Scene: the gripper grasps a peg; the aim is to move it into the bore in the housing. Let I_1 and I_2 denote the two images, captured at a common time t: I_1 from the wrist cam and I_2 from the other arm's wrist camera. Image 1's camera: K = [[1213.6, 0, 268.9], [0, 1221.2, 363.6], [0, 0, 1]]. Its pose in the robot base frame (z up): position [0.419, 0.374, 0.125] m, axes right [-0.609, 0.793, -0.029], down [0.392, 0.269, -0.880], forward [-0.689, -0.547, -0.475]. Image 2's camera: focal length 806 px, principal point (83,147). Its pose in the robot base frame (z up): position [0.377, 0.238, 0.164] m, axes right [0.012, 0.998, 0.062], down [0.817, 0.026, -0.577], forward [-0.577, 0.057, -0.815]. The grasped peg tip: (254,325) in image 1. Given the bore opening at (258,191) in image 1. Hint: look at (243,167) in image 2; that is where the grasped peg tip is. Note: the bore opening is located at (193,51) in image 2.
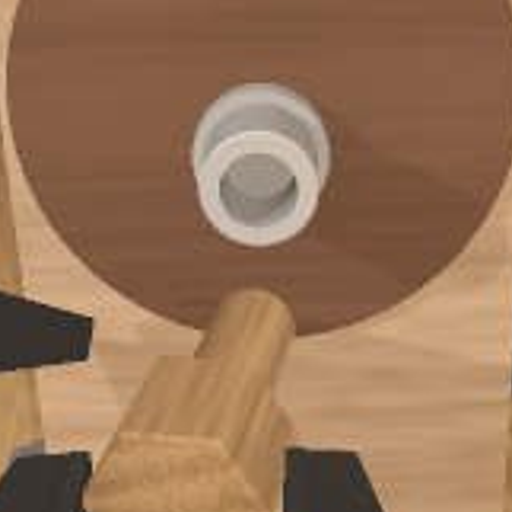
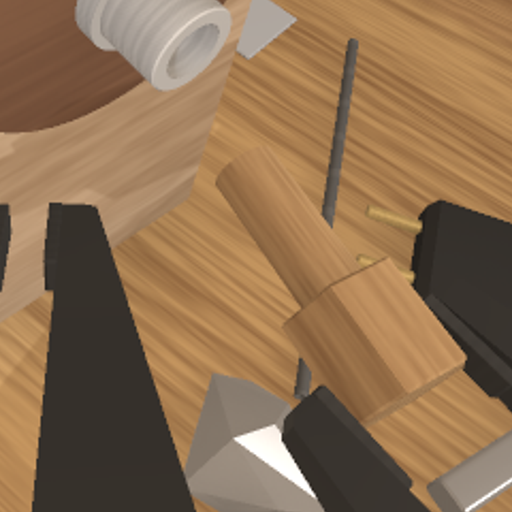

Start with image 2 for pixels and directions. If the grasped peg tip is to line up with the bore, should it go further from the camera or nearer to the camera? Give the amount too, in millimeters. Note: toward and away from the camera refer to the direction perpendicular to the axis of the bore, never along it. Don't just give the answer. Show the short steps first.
Image 2: tip at (243,167), bore at (193,51)
Image 1: tip at (254,325), bore at (258,191)
Let g be the gap along the axis, d the offset away from image 2's camera, and s the offset downward in image 2
s ≈ 8.4 mm
In image 2 it looks 20.6 mm out along the axis: 0.91 g + 0.42 d - 0.01 s = 20.6
In image 1 it looks 0.7 mm across the axis (right is positive): 0.65 d - 0.76 s = 0.7
Solving: g = 17.7 mm, d = 10.9 mm
Final answer: 10.9 mm nearer
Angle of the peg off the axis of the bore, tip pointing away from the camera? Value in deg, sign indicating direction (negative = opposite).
5
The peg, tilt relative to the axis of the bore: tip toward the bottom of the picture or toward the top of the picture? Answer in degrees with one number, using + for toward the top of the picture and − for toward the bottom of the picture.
9
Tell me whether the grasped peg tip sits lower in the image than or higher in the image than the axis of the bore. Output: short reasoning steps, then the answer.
Tip at (243,167), bore at (193,51)
Gap along the axis ≈ 17.8 mm
Pushed straight in, it lands at (177,102)
Its miss has a component of 47.2 px toward the bottom of the picture
Scale that way ≈ 5.6 px/mm
Offset = 47.2 / 5.6 = 8.4 mm
Final answer: Lower
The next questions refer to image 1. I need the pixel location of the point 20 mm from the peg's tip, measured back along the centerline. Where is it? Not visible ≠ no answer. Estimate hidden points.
(223,395)
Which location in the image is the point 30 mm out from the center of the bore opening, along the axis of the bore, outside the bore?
(253,272)
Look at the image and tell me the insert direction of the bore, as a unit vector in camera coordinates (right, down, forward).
[0.02, -0.48, 0.88]
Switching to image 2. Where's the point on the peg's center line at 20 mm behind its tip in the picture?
(310,259)
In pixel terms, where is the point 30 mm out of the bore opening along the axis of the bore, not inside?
(319,169)
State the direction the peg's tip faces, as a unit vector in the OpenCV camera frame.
[-0.46, -0.75, 0.48]
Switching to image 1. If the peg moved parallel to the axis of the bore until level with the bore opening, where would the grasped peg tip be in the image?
(257,274)
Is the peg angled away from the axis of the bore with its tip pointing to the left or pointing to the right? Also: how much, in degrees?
10° right
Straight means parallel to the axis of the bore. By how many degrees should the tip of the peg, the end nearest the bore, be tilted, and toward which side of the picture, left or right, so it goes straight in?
10° to the left
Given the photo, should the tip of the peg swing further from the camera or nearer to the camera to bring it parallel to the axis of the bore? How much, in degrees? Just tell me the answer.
2° further
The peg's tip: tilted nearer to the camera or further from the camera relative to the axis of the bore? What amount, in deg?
2° nearer
